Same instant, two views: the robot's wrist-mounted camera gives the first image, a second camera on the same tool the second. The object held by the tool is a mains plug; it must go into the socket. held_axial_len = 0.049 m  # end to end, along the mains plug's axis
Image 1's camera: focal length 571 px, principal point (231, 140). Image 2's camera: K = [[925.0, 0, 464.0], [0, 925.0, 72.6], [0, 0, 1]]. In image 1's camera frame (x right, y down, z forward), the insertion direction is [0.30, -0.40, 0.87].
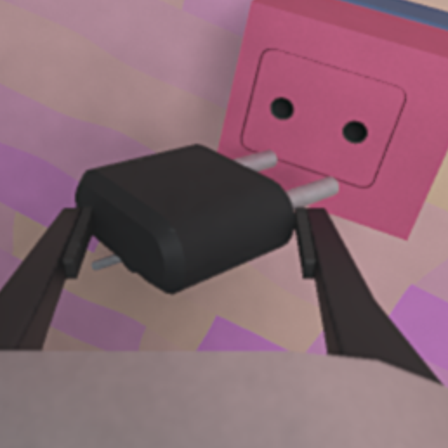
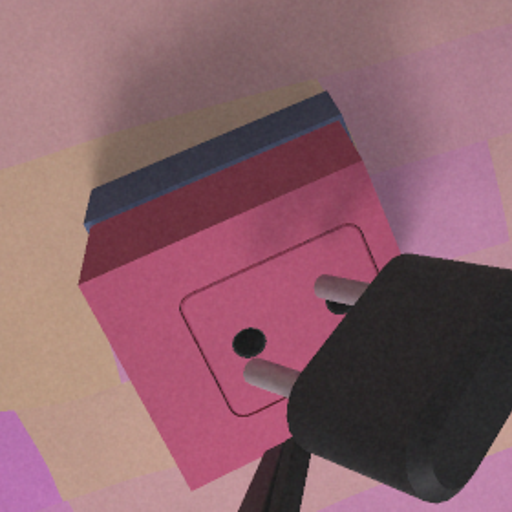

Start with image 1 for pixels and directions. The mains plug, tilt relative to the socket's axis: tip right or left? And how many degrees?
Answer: right, 32 degrees

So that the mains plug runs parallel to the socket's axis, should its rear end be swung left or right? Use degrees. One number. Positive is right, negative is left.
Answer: 32

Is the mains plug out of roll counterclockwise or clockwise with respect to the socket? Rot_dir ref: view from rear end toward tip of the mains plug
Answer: counterclockwise

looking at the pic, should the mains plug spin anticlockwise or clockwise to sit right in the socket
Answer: clockwise

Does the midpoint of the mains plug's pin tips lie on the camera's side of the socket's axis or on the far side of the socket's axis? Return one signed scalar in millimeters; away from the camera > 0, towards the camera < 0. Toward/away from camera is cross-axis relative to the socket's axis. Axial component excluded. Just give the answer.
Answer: 7.4

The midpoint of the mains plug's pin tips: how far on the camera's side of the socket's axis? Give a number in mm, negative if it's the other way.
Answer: -7.4
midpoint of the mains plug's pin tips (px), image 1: (300, 171)
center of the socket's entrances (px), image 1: (318, 120)
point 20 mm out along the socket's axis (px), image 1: (303, 154)
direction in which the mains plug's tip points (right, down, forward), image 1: [0.75, -0.19, 0.63]
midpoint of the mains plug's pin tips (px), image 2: (288, 326)
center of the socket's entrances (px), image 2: (296, 321)
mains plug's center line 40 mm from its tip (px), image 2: (450, 371)
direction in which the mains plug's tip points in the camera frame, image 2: [-0.72, 0.03, 0.69]
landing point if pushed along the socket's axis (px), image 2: (279, 290)
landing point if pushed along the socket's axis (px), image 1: (311, 146)

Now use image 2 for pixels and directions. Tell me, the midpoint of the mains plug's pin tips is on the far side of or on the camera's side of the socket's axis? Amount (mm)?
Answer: camera's side, 7.3 mm
